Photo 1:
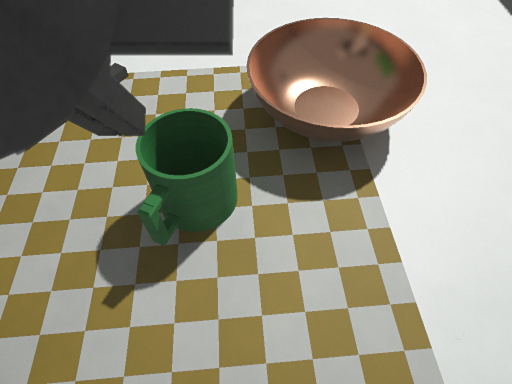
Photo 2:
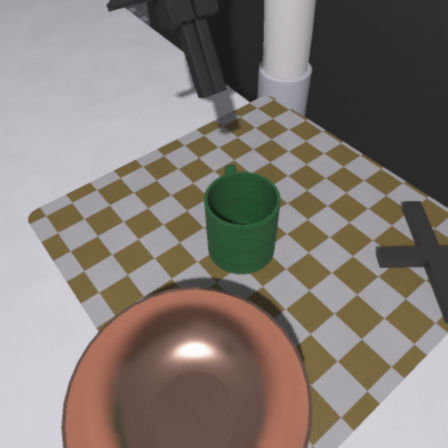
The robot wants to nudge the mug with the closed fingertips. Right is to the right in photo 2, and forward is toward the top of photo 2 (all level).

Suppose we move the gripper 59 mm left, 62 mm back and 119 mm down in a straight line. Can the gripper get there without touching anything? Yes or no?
Yes
